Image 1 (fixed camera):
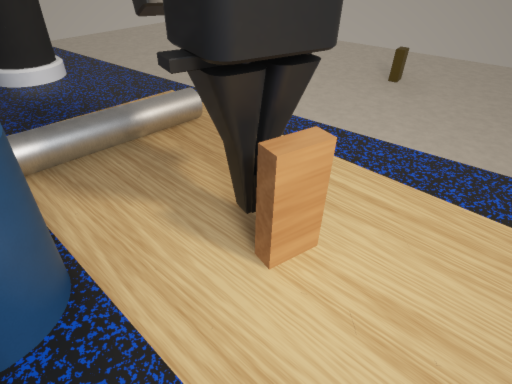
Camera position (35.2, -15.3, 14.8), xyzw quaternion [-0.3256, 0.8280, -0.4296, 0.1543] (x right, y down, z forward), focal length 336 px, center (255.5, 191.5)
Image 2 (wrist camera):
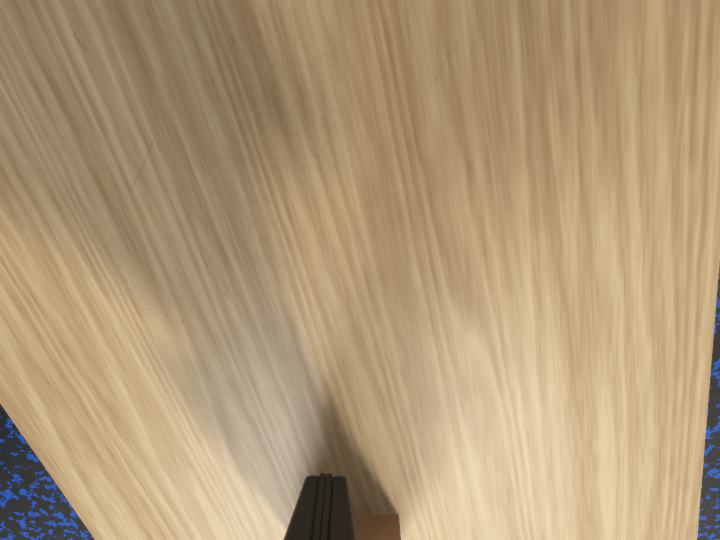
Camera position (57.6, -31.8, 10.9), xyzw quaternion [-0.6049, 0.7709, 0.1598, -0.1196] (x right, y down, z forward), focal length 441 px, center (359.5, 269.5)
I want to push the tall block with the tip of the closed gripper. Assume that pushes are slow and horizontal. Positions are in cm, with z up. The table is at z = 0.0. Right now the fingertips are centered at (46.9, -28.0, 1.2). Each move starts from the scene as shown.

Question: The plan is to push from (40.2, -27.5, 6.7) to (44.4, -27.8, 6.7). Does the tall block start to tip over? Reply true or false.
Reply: true

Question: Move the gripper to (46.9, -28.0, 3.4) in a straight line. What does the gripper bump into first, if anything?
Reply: Nothing

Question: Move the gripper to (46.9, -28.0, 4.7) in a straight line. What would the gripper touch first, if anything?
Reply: Nothing
